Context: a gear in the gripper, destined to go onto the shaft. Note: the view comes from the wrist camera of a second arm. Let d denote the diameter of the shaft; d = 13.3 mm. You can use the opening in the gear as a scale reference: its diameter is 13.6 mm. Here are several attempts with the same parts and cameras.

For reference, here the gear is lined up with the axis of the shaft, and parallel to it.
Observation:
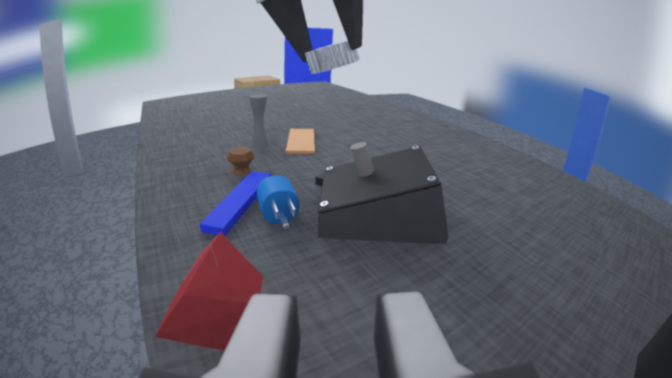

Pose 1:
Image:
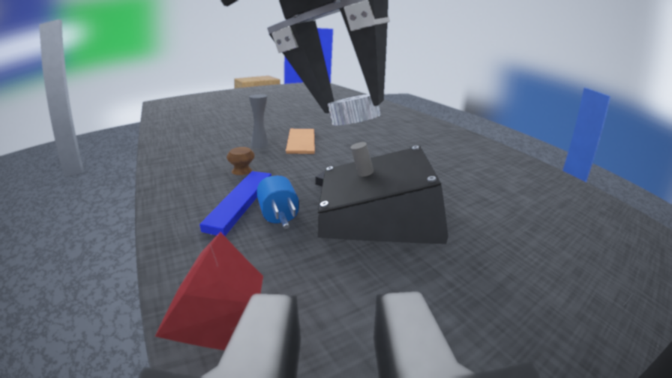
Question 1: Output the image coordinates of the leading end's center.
(356, 119)
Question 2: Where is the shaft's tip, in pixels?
(358, 145)
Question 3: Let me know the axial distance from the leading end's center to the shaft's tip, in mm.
22.5

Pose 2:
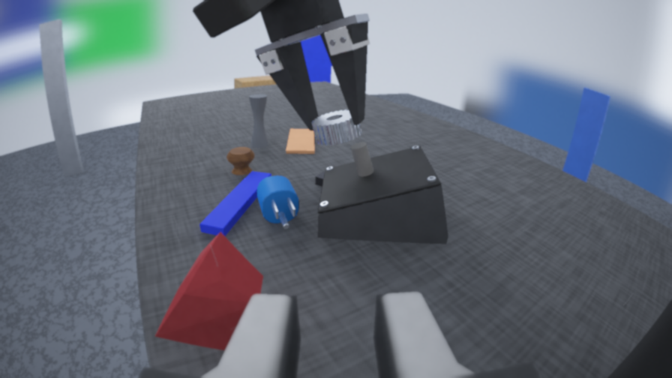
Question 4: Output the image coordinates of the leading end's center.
(338, 136)
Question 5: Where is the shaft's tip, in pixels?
(358, 145)
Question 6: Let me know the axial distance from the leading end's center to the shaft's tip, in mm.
9.7

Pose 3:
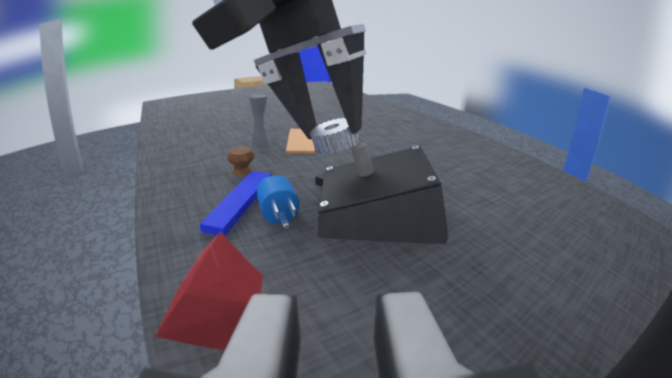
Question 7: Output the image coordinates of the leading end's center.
(337, 144)
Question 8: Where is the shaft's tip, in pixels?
(358, 145)
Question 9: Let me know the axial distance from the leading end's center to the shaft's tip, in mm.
2.5

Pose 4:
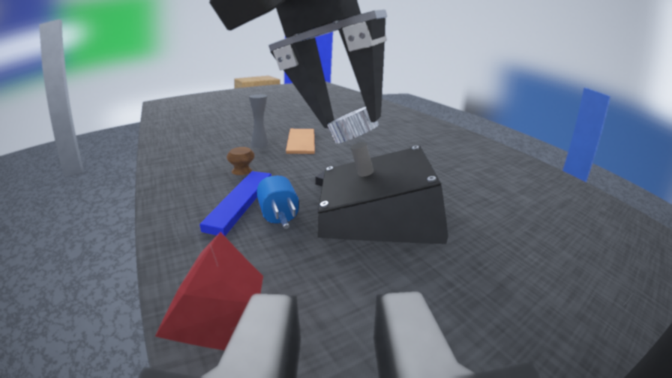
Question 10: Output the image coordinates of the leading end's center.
(357, 133)
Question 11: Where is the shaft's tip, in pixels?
(358, 145)
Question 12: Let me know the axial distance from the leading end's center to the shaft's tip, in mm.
9.5

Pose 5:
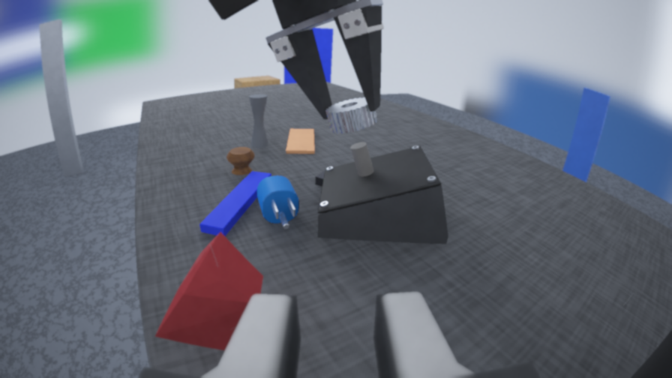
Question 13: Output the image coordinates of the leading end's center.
(354, 124)
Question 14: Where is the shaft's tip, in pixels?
(358, 145)
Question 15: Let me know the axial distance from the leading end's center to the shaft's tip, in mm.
17.3

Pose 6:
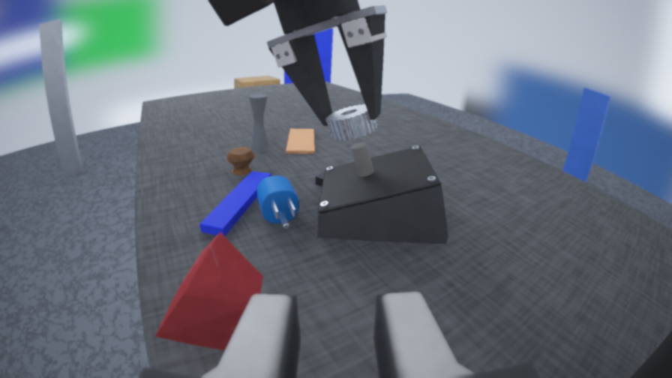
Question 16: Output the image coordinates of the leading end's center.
(354, 131)
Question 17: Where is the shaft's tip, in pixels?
(358, 145)
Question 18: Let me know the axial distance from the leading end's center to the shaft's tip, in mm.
12.0

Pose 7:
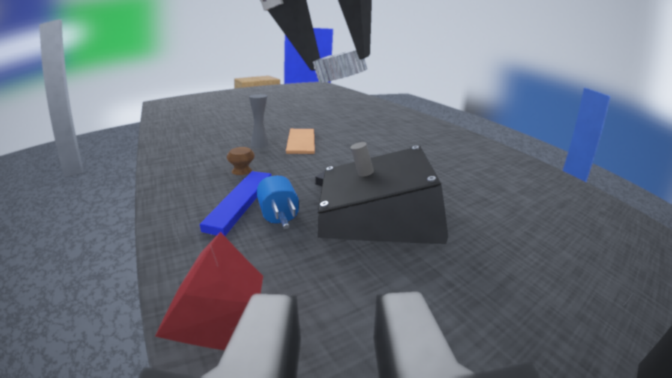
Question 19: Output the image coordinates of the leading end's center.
(343, 75)
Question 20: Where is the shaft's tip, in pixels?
(358, 145)
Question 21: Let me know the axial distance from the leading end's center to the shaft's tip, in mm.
57.5
